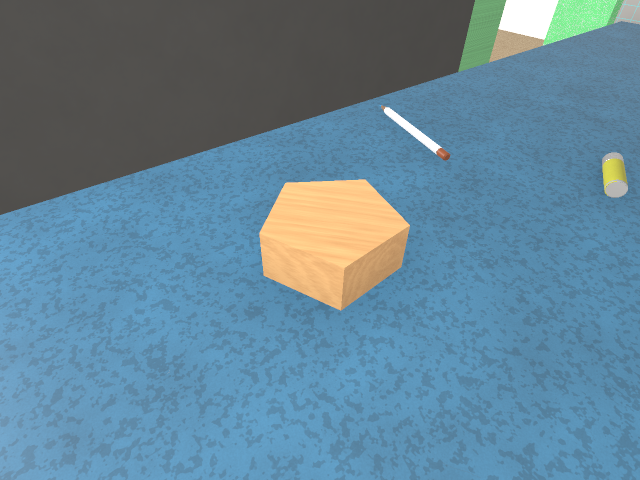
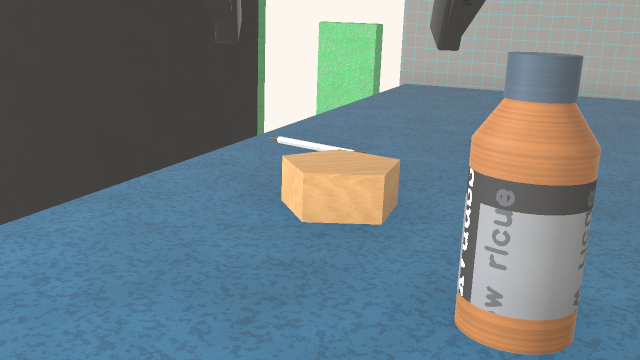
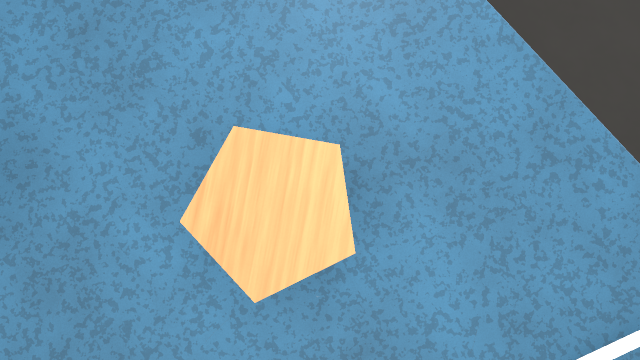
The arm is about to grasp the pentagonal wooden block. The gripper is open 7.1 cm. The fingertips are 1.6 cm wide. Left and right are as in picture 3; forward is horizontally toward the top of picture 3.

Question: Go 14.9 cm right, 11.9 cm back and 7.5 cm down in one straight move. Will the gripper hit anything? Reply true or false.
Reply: false
